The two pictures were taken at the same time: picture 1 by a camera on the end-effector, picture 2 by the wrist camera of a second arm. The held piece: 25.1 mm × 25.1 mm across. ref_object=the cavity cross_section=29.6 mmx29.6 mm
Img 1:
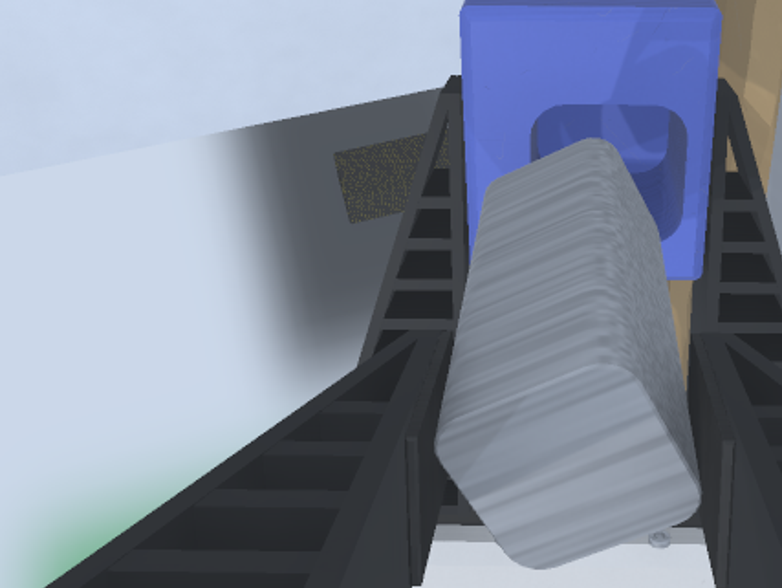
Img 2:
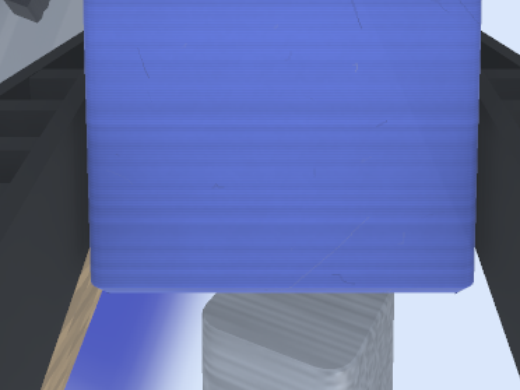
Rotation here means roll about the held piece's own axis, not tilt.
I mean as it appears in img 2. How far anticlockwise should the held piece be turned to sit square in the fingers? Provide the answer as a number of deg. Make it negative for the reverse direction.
+27
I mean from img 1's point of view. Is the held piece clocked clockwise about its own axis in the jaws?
No
